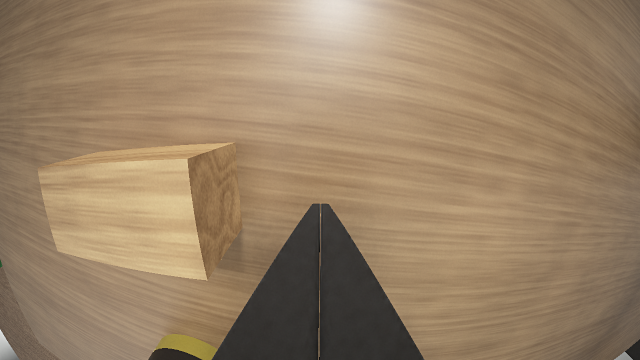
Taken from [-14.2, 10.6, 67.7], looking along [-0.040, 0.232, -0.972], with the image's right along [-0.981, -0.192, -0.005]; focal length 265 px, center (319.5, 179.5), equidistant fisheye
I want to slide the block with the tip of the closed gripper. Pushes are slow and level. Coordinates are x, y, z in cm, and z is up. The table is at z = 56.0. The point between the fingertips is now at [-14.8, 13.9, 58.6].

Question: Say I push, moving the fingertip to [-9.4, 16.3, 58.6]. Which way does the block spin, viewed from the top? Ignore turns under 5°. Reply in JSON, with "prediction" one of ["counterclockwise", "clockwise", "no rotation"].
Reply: {"prediction": "clockwise"}

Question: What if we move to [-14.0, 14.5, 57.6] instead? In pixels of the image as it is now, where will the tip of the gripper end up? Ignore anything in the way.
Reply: [299, 212]

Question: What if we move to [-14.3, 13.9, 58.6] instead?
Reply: [307, 208]

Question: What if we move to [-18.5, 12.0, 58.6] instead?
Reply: [427, 180]

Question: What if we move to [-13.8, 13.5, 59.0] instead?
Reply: [295, 197]

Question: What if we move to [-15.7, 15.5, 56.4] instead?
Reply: [332, 228]
